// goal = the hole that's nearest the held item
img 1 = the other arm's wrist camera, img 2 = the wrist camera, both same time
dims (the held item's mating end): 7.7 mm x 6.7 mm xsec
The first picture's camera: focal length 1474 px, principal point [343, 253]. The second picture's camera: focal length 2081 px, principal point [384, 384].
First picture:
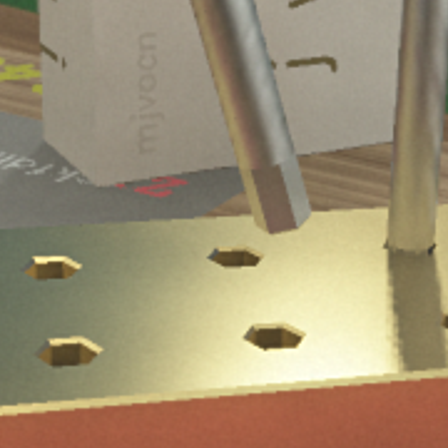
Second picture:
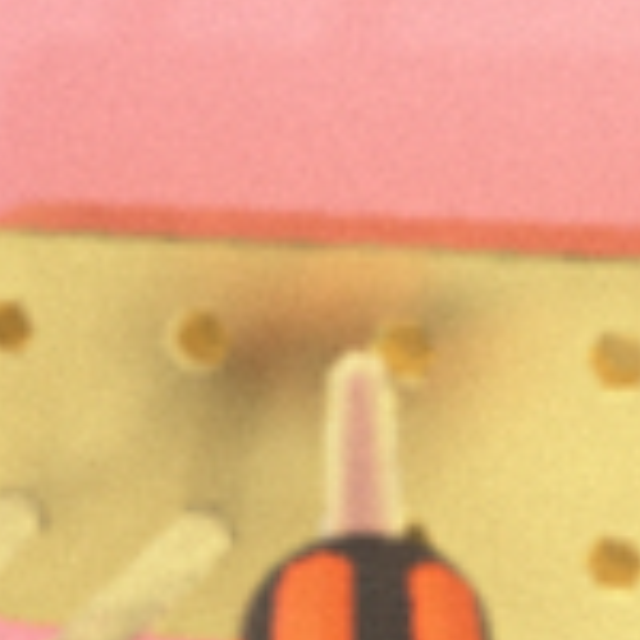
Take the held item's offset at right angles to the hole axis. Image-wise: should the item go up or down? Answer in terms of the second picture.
Down
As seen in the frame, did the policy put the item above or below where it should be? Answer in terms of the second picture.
Above
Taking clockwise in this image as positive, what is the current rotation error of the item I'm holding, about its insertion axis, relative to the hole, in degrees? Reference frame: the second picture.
+15°
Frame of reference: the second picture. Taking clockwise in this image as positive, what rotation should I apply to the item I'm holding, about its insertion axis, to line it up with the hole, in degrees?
-15°
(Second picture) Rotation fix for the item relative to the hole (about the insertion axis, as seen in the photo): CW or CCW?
CCW
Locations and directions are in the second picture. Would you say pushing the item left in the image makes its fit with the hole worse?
Yes
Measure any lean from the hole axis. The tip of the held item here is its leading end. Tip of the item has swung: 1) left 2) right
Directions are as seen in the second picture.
1
